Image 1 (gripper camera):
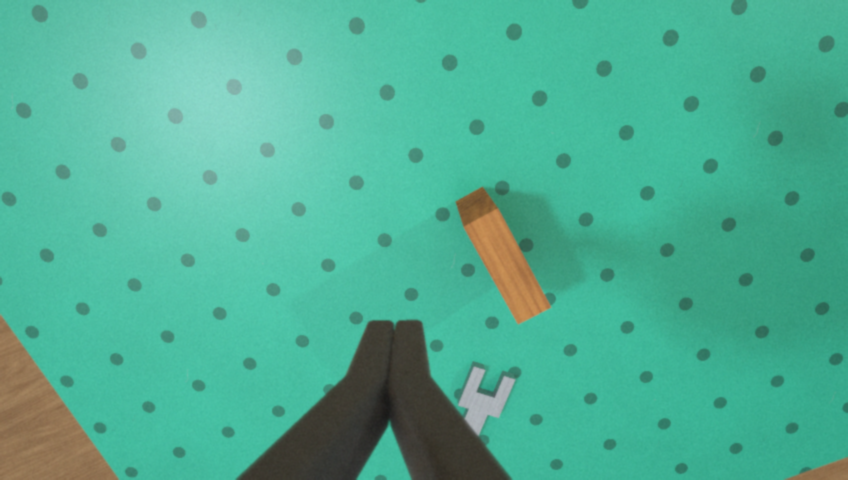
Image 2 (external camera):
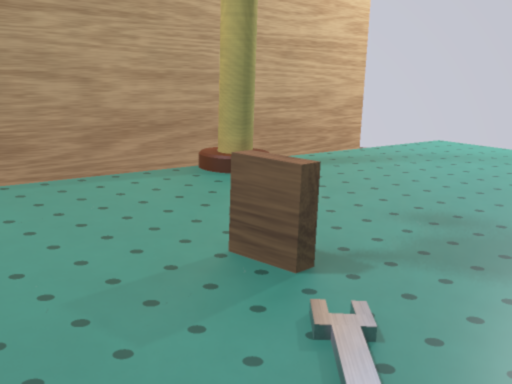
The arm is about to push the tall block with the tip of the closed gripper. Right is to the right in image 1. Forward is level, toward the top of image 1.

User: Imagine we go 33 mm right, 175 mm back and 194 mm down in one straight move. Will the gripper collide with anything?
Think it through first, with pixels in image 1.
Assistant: Path of the gripper's tip: (395, 345) to (459, 443)
Height above the table: 180 mm to -14 mm
After 235 mm, a finger hits the wrench at (456, 446).
Answer: Yes
